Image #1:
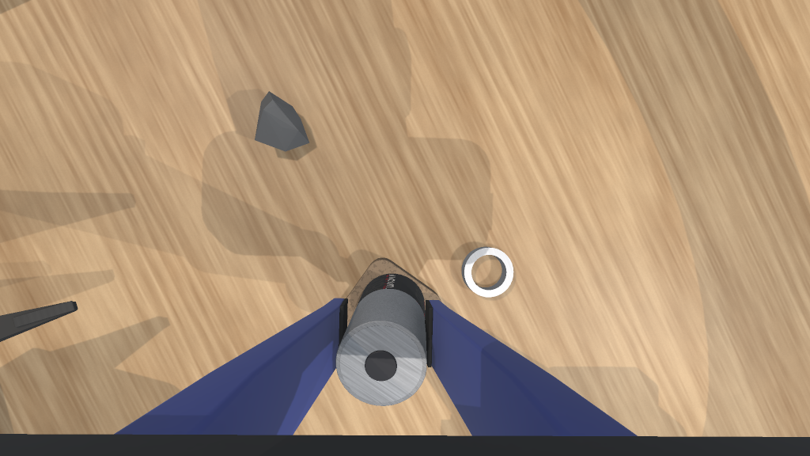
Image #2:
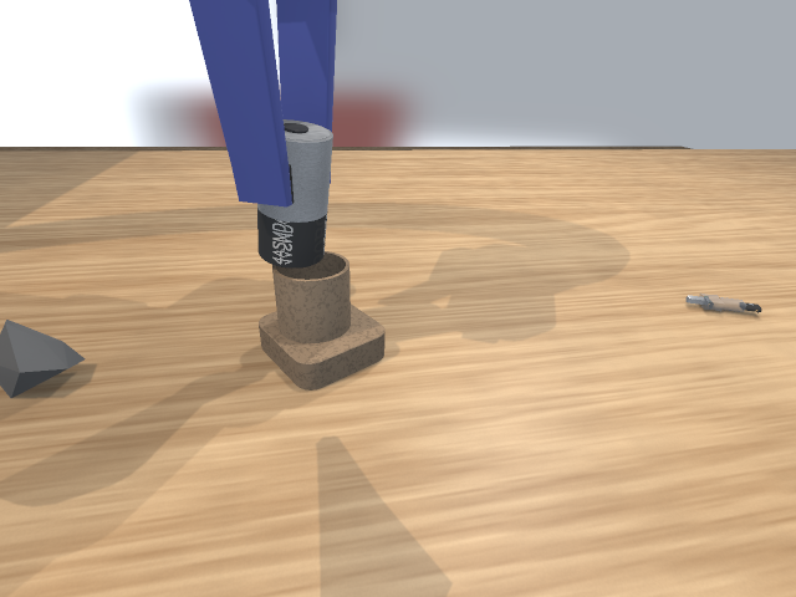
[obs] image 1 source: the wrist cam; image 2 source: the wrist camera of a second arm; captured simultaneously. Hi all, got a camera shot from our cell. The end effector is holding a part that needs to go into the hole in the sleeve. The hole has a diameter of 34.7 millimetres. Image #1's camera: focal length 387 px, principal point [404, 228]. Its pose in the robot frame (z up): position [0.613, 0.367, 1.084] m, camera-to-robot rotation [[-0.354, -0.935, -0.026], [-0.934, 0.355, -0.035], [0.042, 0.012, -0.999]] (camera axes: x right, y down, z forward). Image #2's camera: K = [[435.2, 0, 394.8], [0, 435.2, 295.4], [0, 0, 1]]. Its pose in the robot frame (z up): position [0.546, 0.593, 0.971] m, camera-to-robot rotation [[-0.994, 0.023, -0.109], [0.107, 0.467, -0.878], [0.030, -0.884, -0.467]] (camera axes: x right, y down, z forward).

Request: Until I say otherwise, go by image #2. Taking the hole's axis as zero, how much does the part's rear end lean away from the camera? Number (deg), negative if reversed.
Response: -8
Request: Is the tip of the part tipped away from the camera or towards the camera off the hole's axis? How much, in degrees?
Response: 8° away
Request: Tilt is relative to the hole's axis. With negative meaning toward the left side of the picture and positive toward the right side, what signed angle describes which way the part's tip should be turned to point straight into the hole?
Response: +6°
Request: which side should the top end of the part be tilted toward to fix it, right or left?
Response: left
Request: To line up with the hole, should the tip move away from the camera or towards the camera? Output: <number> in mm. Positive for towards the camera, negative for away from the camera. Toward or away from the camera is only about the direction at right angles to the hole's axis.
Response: 7.8
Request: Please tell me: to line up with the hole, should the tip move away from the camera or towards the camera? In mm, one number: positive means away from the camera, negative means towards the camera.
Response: -7.8
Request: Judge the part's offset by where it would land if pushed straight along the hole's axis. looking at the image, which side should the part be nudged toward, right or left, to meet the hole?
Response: right
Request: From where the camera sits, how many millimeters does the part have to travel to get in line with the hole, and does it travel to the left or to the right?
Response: 9.3 mm, to the right
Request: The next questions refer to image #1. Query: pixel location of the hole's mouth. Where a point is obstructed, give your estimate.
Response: [387, 324]
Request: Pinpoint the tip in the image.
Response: [392, 304]
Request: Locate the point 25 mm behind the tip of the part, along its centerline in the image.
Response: [388, 324]
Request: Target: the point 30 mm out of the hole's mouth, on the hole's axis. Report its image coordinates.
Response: [387, 342]
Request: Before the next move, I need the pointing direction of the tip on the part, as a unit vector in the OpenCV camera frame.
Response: [0.04, -0.16, 0.99]
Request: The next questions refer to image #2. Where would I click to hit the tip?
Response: [291, 251]
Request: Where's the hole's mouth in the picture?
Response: [311, 264]
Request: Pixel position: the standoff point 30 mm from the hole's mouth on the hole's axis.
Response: [307, 206]
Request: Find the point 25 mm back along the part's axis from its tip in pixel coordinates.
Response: [293, 206]
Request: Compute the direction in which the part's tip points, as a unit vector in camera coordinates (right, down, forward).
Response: [-0.16, 0.81, 0.56]
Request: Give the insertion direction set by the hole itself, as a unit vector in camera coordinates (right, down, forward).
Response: [-0.03, 0.88, 0.47]
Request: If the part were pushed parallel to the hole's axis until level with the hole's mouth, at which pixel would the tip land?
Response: [292, 259]
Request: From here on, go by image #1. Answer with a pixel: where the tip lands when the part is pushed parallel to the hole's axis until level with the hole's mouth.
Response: [392, 302]
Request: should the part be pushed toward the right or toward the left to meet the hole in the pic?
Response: toward the left
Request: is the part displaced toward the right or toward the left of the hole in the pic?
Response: toward the right
